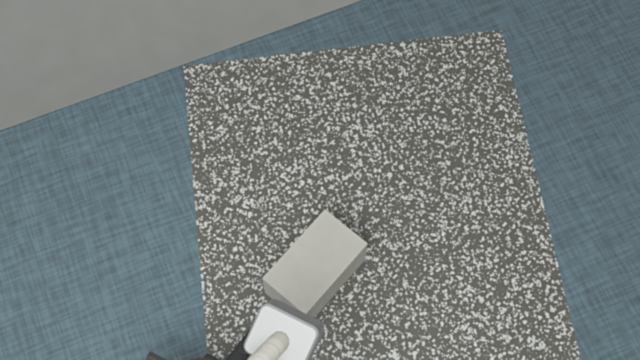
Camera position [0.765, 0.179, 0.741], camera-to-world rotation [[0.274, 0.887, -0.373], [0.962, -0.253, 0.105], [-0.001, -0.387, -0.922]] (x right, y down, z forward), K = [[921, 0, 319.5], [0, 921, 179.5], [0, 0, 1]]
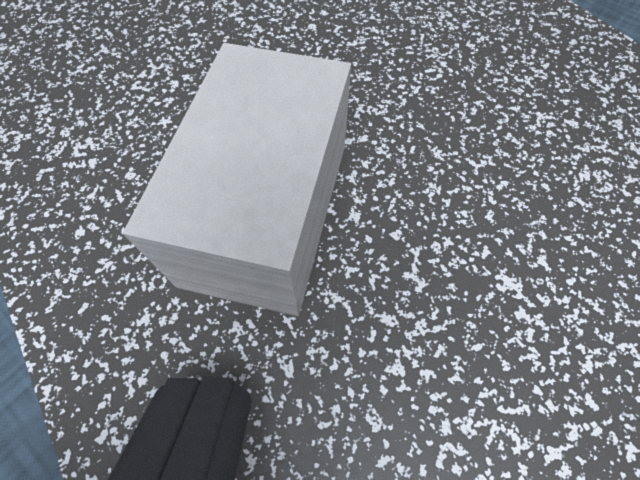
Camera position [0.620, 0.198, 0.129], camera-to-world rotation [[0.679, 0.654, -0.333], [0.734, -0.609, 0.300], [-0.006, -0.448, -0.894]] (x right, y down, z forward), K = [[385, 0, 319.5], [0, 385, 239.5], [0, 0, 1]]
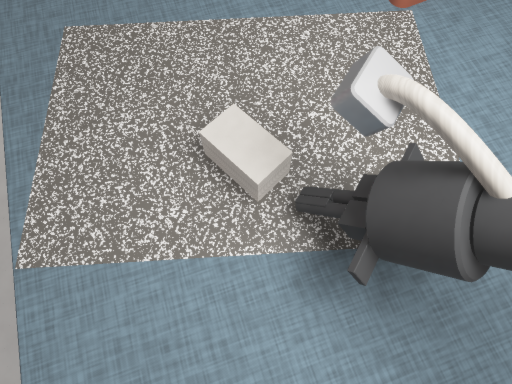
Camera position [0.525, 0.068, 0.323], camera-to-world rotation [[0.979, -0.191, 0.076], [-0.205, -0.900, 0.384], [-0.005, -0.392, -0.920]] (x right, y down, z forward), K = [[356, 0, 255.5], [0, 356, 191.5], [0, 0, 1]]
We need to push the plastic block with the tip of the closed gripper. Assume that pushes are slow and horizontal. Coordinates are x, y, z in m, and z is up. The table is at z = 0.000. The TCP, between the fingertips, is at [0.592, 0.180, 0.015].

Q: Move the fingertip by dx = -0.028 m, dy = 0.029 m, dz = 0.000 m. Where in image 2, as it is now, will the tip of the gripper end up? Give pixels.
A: [228, 262]

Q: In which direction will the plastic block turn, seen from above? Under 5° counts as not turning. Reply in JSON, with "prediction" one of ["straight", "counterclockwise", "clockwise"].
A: {"prediction": "straight"}

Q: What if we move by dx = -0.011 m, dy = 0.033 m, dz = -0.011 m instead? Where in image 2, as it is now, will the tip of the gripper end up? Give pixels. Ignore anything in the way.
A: [274, 304]

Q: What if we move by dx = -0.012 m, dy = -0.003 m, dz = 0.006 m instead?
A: [162, 370]

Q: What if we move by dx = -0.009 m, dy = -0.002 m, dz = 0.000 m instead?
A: [180, 377]
